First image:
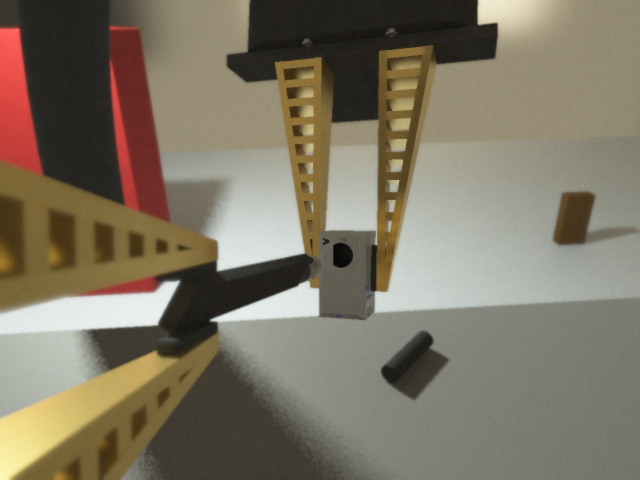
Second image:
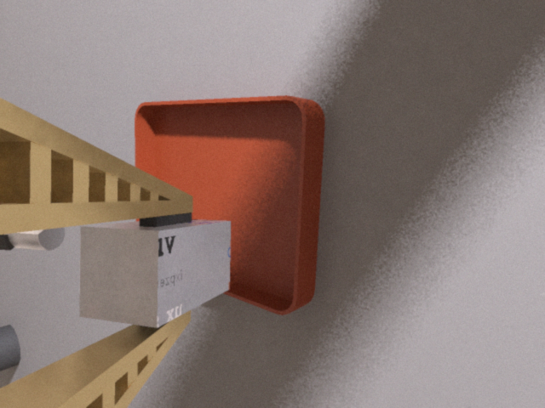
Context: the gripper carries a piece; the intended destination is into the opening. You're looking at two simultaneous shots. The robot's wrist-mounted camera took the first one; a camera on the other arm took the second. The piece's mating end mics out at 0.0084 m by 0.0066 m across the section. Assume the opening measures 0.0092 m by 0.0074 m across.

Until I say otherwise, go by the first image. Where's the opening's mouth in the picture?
[340, 255]
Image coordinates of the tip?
[311, 266]
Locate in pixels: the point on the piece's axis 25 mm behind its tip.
[283, 275]
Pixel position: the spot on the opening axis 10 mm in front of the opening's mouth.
[333, 257]
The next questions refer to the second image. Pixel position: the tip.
[52, 233]
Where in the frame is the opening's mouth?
[103, 263]
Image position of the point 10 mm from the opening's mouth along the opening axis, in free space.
[68, 260]
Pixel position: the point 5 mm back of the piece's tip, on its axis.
[36, 232]
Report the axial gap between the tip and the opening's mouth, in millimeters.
18.2
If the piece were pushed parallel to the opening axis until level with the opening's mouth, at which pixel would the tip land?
[112, 237]
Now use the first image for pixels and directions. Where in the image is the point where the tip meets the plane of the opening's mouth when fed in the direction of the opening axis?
[326, 262]
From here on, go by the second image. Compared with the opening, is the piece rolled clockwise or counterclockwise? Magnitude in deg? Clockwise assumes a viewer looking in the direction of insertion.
31° clockwise
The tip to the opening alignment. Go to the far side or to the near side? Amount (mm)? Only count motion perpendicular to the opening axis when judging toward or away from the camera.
1.9 mm to the near side
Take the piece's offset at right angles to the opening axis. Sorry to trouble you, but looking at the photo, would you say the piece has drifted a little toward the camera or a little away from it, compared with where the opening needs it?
away
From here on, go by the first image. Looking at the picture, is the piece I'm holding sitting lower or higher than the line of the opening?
lower
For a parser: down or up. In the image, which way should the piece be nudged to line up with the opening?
up
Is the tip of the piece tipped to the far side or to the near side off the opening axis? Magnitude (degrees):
0°
